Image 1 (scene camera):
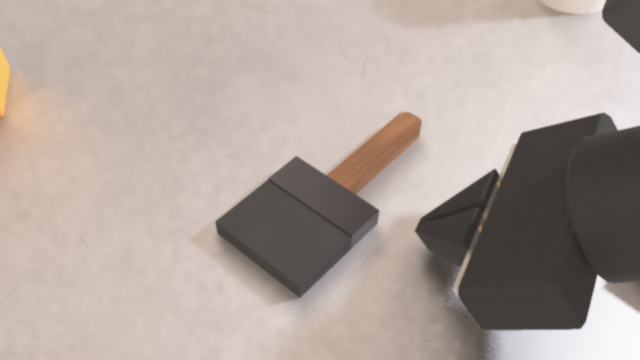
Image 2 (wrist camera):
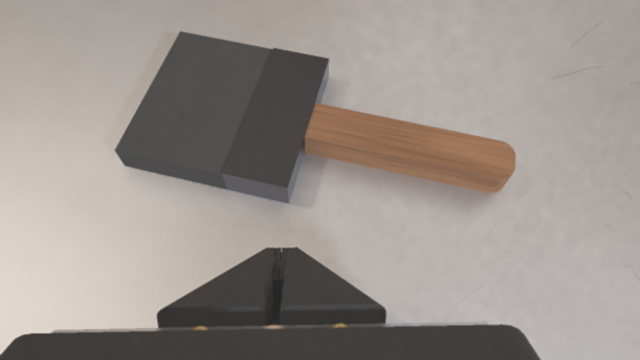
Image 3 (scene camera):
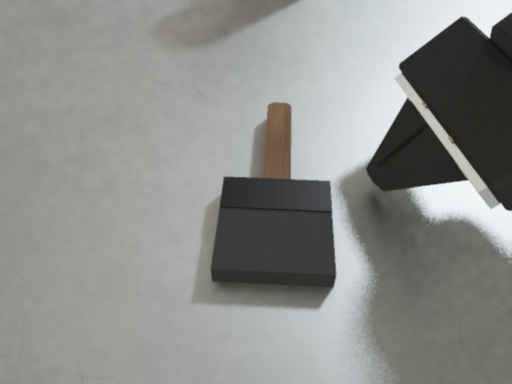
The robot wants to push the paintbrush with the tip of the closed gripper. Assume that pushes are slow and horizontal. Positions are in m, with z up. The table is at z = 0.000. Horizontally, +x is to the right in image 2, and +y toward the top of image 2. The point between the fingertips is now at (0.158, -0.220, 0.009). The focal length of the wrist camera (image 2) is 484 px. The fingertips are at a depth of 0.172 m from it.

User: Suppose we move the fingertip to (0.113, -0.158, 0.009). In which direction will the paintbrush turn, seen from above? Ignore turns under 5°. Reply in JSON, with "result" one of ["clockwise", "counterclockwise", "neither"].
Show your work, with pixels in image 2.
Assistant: The push goes from (282, 267) to (180, 123).
In image 2, it goes mostly up.
The center of mass is at (283, 121).
The push's line passes left of the center of mass.
Pushing up, left of the center of mass, turns it clockwise.
Answer: {"result": "clockwise"}

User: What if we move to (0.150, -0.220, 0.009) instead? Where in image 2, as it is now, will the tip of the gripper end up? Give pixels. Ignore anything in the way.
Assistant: (261, 267)

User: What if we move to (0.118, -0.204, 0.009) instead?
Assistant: (177, 225)
